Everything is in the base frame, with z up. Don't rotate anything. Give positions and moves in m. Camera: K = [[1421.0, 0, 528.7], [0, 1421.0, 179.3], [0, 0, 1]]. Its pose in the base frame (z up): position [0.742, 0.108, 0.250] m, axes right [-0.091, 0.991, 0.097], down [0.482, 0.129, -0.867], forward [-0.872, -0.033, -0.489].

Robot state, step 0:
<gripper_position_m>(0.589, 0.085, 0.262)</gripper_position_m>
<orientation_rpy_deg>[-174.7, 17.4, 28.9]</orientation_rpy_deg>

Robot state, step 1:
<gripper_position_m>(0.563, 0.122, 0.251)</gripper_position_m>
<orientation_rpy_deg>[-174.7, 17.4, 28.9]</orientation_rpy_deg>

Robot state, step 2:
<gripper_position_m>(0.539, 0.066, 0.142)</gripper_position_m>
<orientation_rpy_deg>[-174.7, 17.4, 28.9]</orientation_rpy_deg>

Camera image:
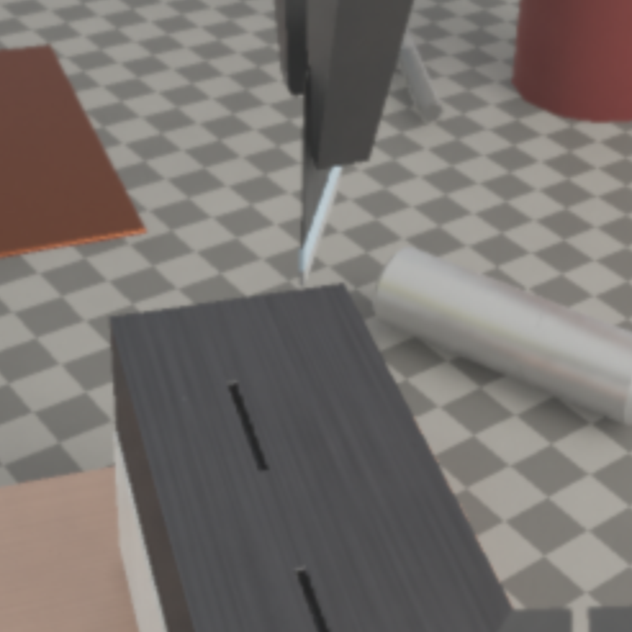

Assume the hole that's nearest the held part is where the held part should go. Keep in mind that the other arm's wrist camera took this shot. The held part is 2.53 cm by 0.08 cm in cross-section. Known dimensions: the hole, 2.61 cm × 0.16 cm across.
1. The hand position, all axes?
(0.539, 0.066, 0.142)
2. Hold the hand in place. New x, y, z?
(0.539, 0.066, 0.142)
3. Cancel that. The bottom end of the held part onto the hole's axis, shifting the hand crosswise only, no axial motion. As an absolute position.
(0.545, 0.055, 0.142)
